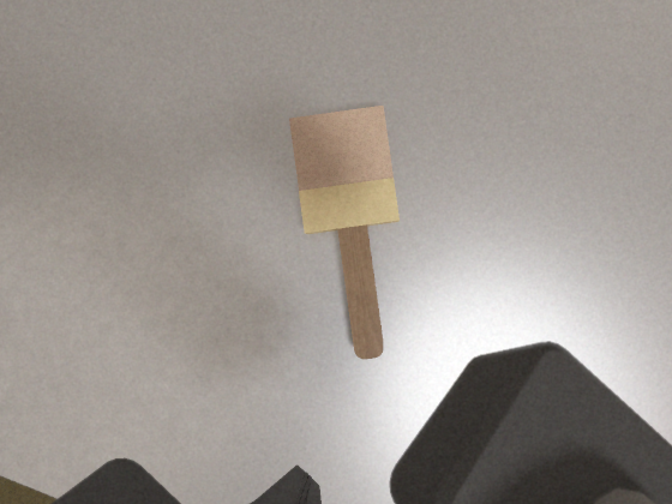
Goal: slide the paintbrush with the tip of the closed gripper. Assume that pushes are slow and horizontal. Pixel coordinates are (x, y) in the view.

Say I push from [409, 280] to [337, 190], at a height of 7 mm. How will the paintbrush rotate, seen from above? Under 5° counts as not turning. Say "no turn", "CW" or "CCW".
no turn
